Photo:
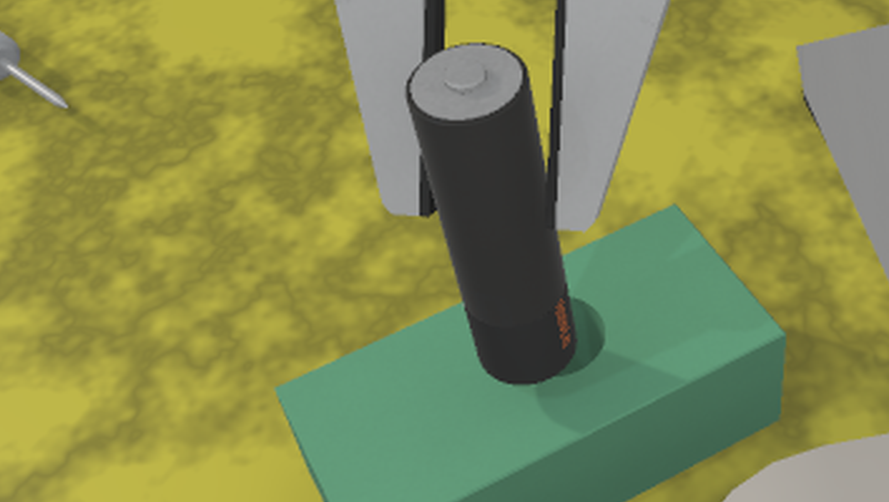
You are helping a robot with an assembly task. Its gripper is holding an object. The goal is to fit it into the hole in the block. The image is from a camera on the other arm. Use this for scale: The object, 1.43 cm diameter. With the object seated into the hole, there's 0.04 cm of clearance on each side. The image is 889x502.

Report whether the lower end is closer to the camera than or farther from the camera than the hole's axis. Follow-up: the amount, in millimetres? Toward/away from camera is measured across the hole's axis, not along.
closer, 5 mm
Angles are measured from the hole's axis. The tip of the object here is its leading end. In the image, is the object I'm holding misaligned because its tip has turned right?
Yes
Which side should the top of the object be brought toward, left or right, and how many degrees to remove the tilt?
Right, 2.2°
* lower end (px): (527, 345)
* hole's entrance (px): (554, 335)
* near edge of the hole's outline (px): (561, 376)
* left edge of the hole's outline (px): (504, 343)
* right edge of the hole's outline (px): (605, 327)
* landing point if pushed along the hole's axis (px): (530, 366)
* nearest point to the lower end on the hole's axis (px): (551, 314)
